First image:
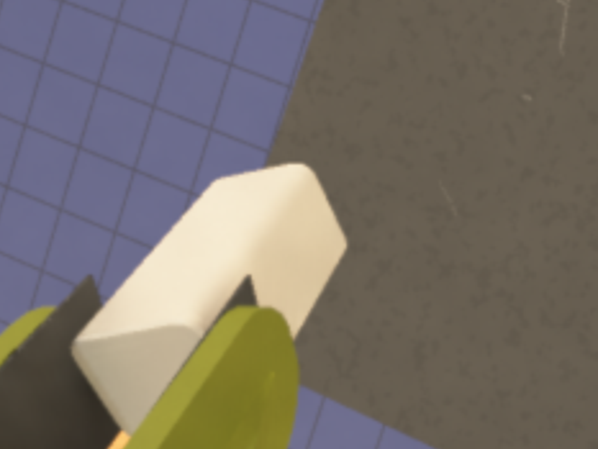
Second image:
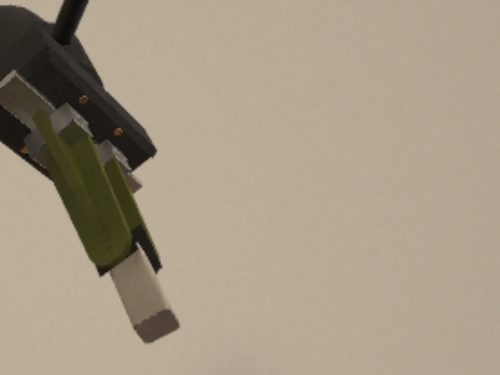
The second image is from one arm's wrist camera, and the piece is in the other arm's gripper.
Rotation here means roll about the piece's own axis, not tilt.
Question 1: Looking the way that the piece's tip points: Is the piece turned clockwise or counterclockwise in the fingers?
Counterclockwise
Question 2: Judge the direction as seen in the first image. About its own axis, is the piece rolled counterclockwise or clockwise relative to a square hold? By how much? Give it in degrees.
Counterclockwise, 13°
